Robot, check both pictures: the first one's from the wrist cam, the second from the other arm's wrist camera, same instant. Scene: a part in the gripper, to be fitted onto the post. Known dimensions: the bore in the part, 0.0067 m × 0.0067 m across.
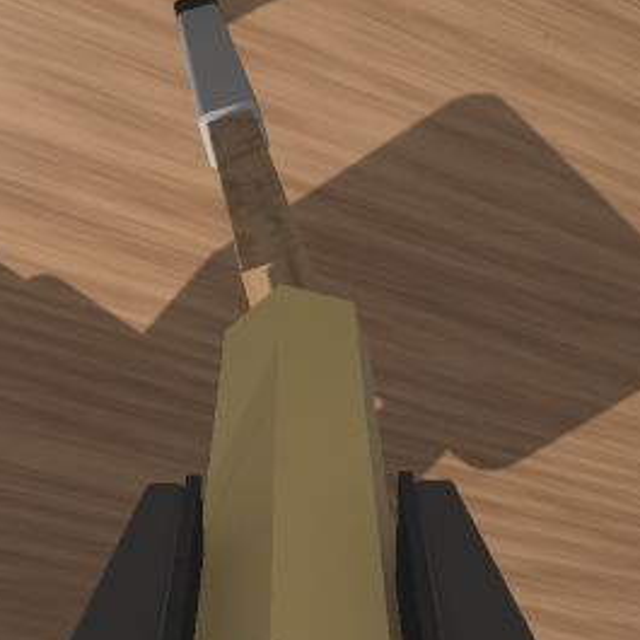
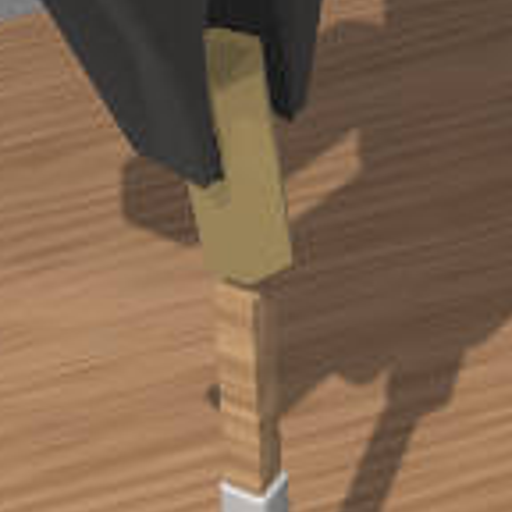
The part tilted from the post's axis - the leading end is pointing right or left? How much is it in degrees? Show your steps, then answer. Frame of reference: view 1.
Leading end at [298, 346]
20 mm back along its center line: [300, 564]
If it were straight, that would be at [358, 545]
The difference has a component of 62.3 px left
At about 16.29 px/mm, that's 62.3 / 16.29 = 3.8 mm
Its back end leans asin(3.8 / 20) = 11° that way, so its leading end points right
Final answer: right, 11°

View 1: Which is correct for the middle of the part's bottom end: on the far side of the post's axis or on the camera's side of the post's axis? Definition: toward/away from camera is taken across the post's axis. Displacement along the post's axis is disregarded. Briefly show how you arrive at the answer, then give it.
View 1: leading end at [298, 346], post at [282, 292]
View 2: leading end at [249, 251], post at [243, 285]
Let g be the gap along the axis, d the offset away from view 1's camera, and s the offset to the right in view 1
s ≈ 0.0 mm
In view 1 it looks 4.5 mm out along the axis: 0.55 g + 0.83 d = 4.5
In view 2 it looks 4.4 mm out along the axis: 0.8 g - 0.32 d + 0.52 s = 4.4
Solving: g = 6.1 mm, d = 1.4 mm
Final answer: far side

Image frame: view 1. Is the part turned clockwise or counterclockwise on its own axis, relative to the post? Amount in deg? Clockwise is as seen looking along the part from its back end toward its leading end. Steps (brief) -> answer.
Across its leading end, its midline runs from [235, 360] to [362, 331]
Matched to the post, that would run from [235, 359] to [362, 332]
So it's rolled about 1° counterclockwise
Final answer: counterclockwise, 1°
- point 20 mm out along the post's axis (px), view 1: [332, 455]
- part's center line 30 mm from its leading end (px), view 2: [215, 75]
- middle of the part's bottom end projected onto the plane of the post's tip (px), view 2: [251, 287]
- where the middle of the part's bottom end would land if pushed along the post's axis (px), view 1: [286, 304]
